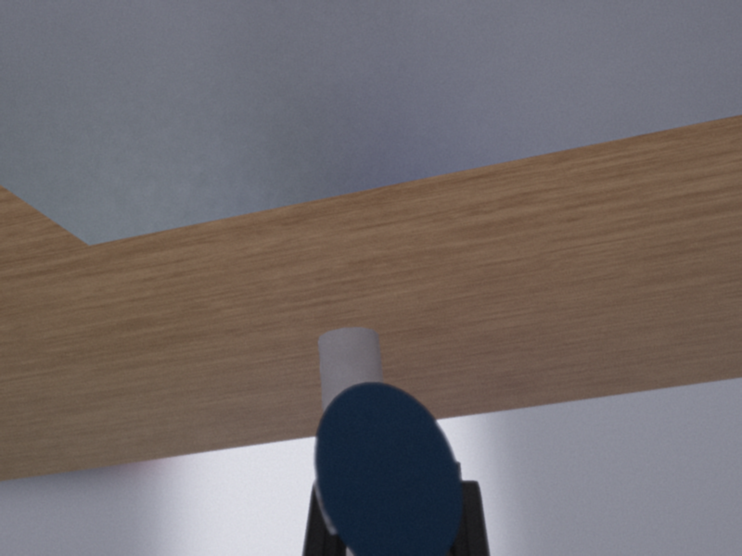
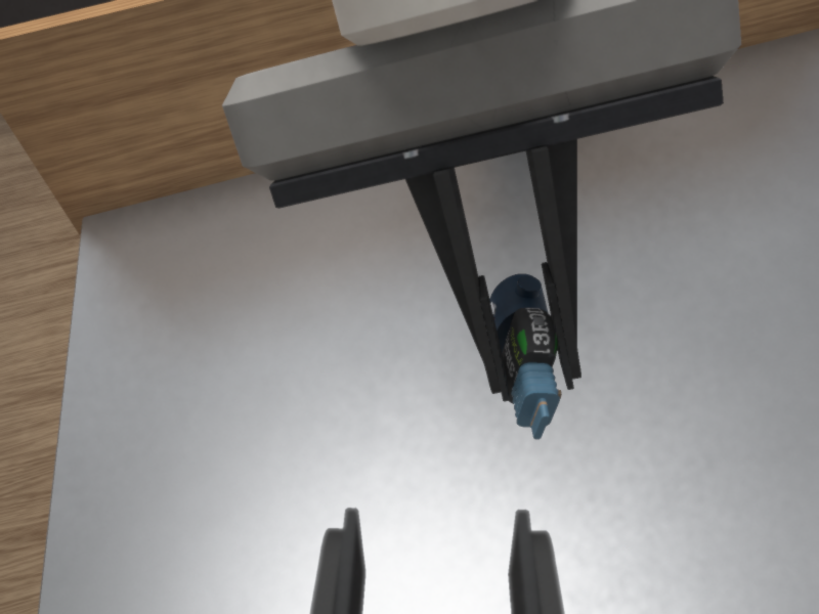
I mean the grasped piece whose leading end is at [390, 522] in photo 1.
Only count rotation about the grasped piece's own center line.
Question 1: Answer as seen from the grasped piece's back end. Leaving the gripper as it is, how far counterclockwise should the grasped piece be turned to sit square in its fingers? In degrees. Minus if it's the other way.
-21
